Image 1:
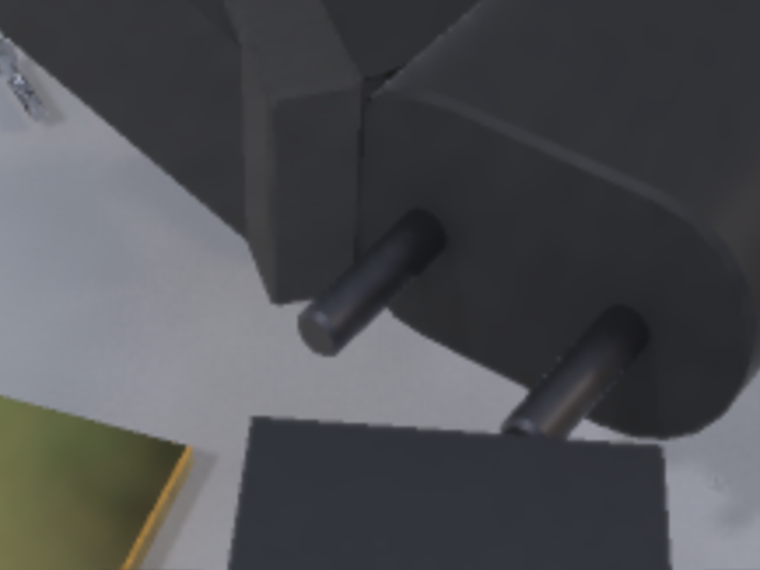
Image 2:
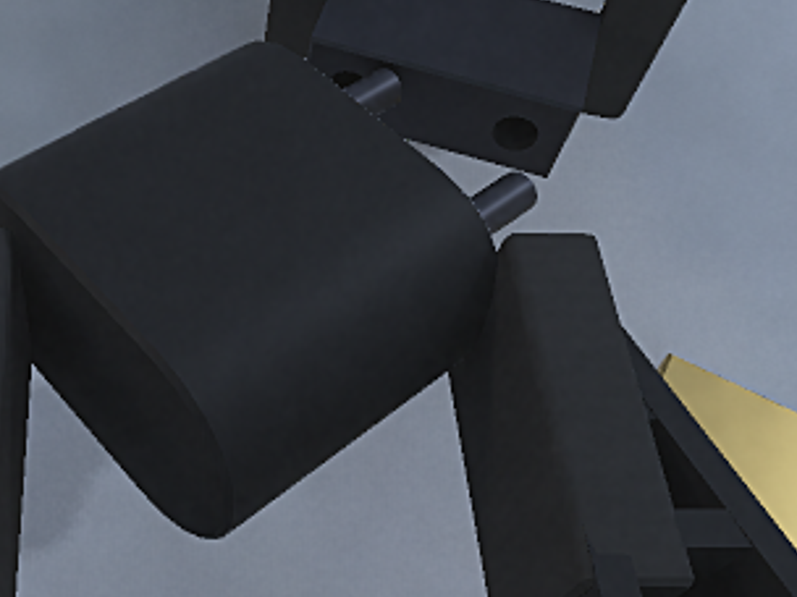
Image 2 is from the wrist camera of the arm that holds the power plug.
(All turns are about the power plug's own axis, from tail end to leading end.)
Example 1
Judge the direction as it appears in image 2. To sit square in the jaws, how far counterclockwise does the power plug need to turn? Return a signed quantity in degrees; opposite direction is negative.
+1.8

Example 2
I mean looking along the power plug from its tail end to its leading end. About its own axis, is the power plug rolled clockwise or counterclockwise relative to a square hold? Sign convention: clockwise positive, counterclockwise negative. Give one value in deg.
+1.8

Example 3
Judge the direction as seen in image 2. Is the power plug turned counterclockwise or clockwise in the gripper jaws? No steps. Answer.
Clockwise

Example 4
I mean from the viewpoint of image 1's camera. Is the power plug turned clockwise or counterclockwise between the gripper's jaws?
Counterclockwise
